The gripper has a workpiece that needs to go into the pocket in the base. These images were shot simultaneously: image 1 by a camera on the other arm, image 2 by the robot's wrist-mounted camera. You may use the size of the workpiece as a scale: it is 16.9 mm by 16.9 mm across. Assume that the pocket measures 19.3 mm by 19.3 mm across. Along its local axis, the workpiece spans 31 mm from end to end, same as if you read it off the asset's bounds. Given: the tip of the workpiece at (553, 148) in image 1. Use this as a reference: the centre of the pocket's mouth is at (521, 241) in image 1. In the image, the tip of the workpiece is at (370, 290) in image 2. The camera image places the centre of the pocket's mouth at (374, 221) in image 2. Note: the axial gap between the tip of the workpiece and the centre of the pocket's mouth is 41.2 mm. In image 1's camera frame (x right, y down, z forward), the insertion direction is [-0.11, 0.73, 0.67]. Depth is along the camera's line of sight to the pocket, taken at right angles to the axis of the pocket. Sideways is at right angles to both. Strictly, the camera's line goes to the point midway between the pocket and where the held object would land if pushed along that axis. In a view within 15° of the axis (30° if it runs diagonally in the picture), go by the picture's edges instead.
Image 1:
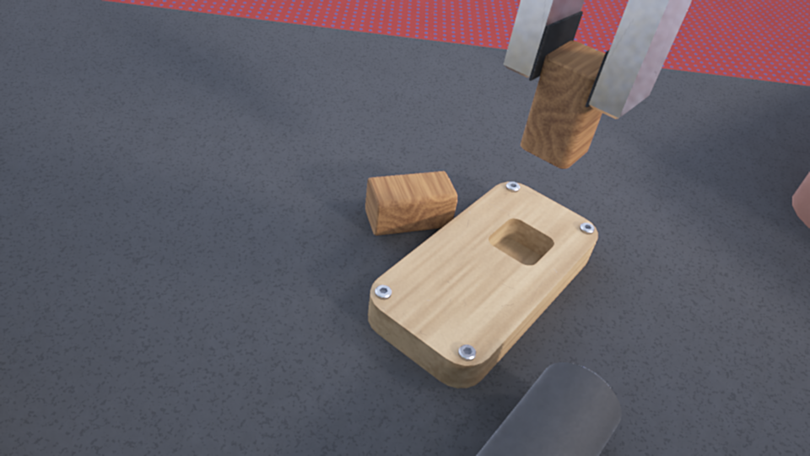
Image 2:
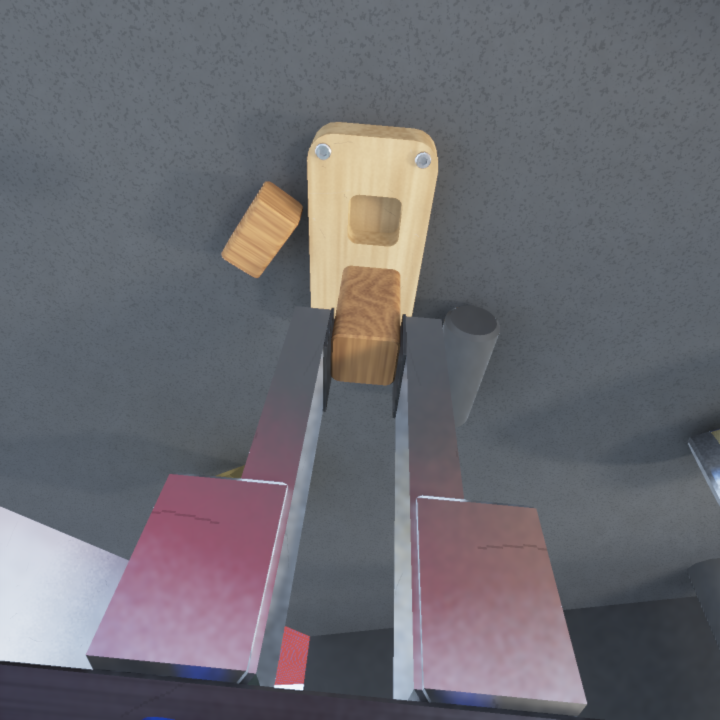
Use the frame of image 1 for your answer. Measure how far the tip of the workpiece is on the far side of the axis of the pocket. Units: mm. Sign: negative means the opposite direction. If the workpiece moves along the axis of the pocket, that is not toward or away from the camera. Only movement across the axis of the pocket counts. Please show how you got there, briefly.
Image 1: tip at (553, 148), pocket at (521, 241)
Image 2: tip at (370, 290), pocket at (374, 221)
Let g be the gap along the axis, d the offset away from image 1's camera, and s the offset to the right in image 1
s ≈ 0.5 mm
In image 1 it looks 30.4 mm out along the axis: 0.75 g + 0.66 d = 30.4
In image 2 it looks 19.7 mm out along the axis: 0.46 g - 0.83 d - 0.31 s = 19.7
Solving: g = 41.4 mm, d = -1.0 mm
Final answer: -1.0

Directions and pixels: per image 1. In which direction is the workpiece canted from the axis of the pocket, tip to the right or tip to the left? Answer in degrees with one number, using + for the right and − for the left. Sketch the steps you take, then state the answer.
Tip at (553, 148)
30 mm back along its center line: (583, 60)
If it were straight, that would be at (583, 59)
The difference has a component of 0.2 px to the right
At about 3.68 px/mm, that's 0.2 / 3.68 = 0.1 mm
Its rear end leans asin(0.1 / 30) = 0° that way
Final answer: 0

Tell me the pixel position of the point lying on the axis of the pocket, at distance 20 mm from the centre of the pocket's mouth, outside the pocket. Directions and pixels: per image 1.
(535, 198)

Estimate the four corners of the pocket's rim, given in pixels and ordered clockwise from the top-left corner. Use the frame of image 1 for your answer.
(484, 240), (513, 215), (558, 241), (530, 269)

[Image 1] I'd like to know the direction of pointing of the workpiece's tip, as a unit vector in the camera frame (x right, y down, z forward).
[-0.11, 0.73, 0.67]

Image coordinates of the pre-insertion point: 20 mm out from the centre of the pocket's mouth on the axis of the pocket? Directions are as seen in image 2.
(371, 250)

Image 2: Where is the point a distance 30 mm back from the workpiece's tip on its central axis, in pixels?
(364, 360)

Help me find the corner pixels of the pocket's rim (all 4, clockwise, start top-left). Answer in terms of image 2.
(349, 193), (403, 198), (397, 247), (347, 242)

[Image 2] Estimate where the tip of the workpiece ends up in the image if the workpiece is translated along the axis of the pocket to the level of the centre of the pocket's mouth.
(376, 223)

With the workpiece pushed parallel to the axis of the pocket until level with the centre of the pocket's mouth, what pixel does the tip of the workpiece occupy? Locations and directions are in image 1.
(522, 243)
